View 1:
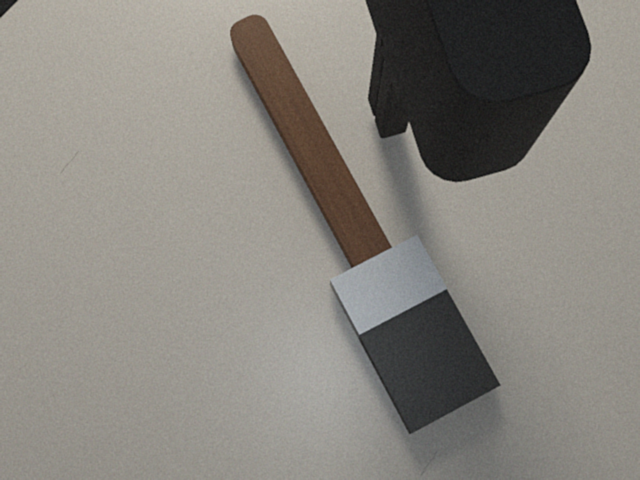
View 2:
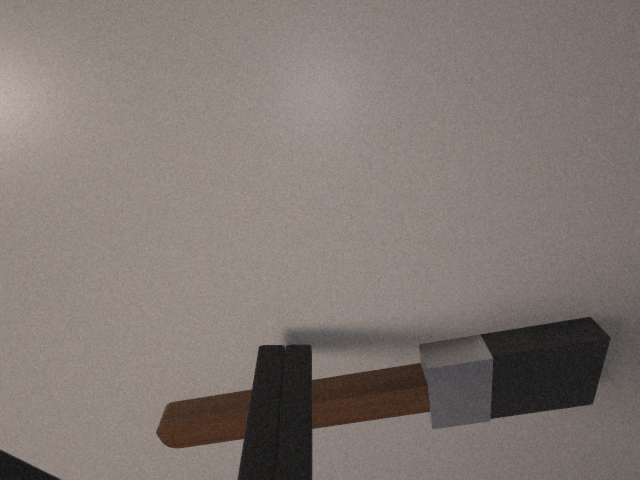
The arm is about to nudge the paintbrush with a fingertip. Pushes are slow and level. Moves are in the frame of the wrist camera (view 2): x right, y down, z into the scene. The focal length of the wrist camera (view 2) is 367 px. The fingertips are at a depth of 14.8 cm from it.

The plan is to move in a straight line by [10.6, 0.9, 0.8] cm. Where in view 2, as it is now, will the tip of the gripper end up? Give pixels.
[537, 368]

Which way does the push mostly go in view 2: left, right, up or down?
right

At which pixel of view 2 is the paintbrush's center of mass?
[409, 390]

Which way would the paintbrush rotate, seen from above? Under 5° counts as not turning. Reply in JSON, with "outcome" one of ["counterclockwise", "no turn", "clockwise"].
{"outcome": "clockwise"}

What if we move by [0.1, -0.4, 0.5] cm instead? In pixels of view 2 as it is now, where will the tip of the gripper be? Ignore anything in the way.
[290, 341]
